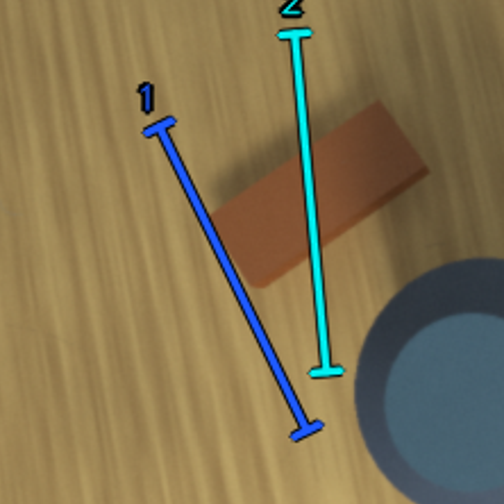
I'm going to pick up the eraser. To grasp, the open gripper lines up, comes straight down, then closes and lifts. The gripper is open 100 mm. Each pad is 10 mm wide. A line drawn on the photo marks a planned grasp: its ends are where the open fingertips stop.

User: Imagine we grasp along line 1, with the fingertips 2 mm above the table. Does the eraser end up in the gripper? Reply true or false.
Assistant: false
